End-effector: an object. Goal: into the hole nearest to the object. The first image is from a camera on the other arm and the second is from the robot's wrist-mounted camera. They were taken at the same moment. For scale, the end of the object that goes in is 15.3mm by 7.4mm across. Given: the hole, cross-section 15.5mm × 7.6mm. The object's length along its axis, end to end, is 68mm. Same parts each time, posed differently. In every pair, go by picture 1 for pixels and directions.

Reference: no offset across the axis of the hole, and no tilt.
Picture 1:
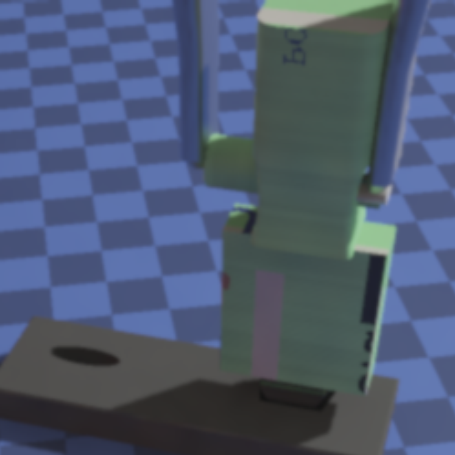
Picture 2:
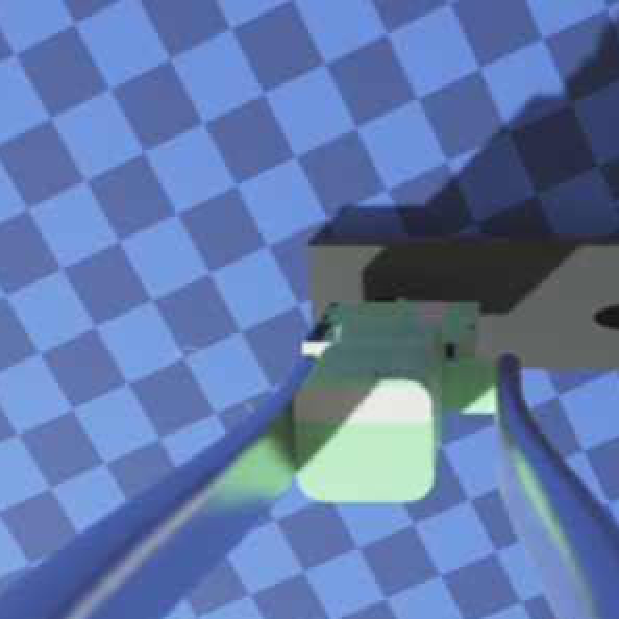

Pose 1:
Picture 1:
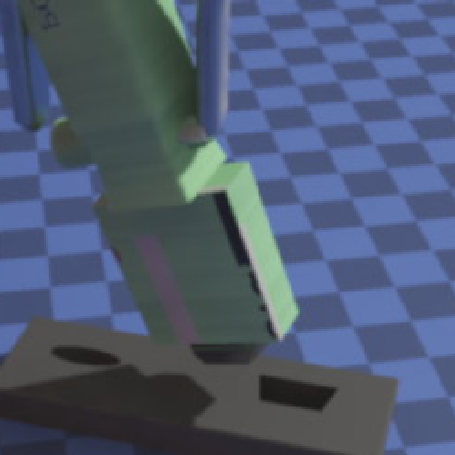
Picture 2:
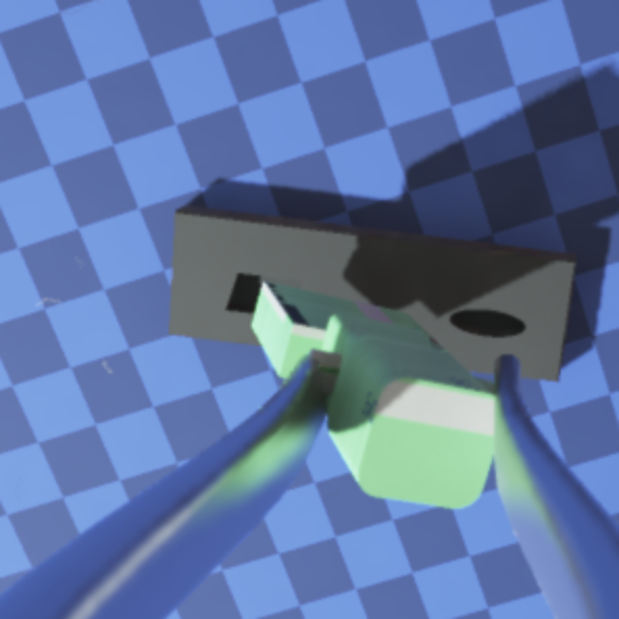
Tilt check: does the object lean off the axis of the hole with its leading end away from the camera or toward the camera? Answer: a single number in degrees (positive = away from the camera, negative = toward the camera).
-4
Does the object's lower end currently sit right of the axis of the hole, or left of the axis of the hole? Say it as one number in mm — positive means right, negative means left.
-12
